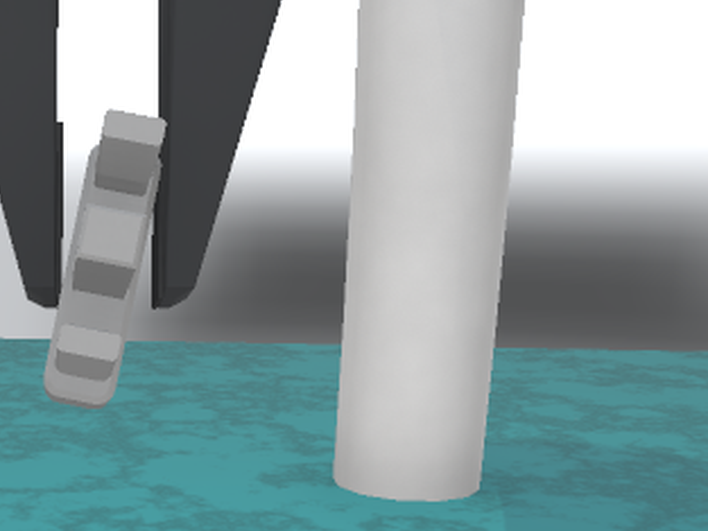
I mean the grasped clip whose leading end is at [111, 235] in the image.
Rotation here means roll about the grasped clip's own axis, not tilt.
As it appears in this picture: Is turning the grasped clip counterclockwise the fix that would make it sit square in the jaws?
Yes
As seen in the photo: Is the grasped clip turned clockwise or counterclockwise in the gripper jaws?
Clockwise
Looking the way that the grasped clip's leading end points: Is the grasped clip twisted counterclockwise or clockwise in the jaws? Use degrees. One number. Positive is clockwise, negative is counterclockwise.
-11.1
